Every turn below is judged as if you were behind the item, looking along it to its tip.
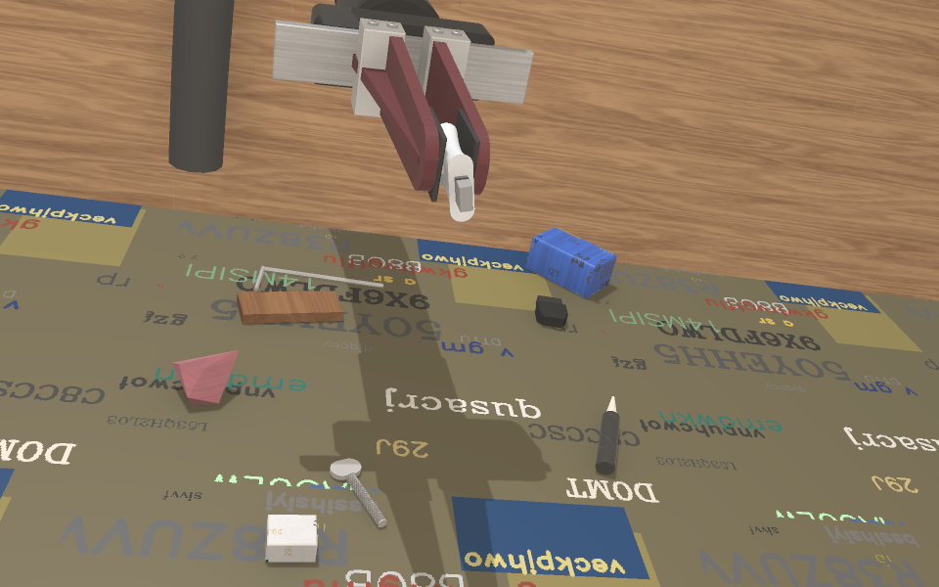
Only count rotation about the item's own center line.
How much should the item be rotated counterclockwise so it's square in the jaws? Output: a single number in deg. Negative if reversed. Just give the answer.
12

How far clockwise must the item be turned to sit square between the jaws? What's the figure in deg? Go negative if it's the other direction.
-12
